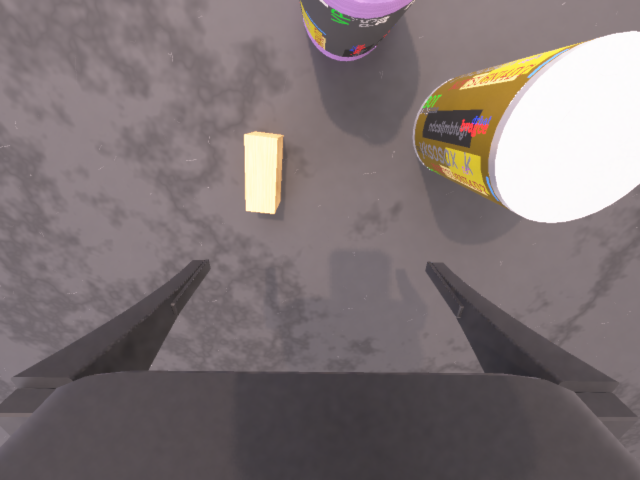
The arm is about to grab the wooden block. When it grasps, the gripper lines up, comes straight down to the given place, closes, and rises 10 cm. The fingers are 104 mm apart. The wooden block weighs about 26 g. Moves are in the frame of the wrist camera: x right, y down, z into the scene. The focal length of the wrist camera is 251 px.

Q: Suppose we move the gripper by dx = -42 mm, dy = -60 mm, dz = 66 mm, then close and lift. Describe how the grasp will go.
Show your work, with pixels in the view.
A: Open fingertips: (192, 174) and (332, 176)
Their height above the table: 35 mm
Way in: clear.
Between the pads: nothing. They close 2 mm short of it.
Answer: The fingers miss it, and close on air.

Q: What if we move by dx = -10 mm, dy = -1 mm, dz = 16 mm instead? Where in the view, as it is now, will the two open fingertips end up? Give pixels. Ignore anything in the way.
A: (204, 260) and (395, 262)

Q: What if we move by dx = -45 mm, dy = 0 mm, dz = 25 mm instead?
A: (151, 259) and (330, 261)
